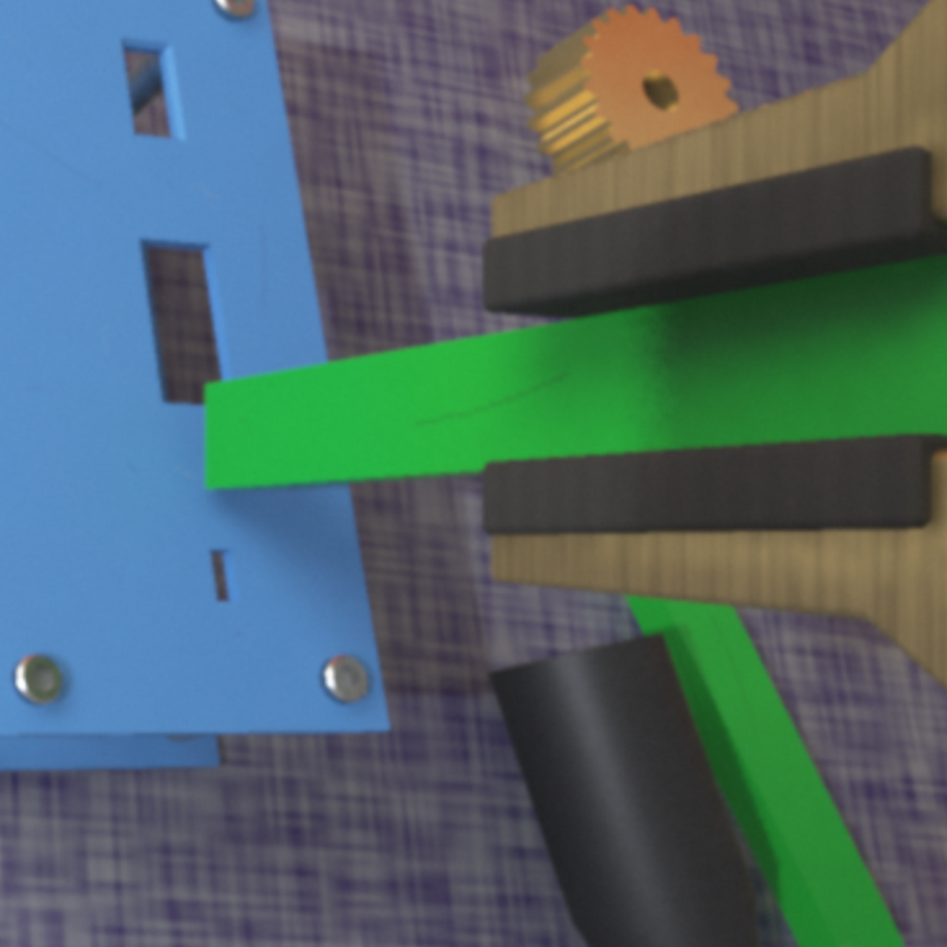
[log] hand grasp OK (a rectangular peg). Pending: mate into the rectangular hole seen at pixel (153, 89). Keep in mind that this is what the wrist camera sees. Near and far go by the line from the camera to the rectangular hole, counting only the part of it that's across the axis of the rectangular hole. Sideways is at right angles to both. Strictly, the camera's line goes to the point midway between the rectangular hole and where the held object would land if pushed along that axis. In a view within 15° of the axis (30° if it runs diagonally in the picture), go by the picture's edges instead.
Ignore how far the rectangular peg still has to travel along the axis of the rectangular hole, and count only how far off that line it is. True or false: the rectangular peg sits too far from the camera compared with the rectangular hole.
False
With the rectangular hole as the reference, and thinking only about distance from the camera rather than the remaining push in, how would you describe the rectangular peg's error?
Closer to the camera than the target
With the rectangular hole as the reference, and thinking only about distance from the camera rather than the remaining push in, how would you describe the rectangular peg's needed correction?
Further from the camera
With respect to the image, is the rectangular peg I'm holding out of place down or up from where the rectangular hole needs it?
down
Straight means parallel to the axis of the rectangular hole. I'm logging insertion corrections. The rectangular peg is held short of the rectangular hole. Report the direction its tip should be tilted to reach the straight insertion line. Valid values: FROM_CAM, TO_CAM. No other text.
TO_CAM
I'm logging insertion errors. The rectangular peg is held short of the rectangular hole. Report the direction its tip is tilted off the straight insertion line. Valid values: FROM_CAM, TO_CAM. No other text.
FROM_CAM
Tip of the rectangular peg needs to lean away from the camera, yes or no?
No
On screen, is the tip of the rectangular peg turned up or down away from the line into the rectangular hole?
up
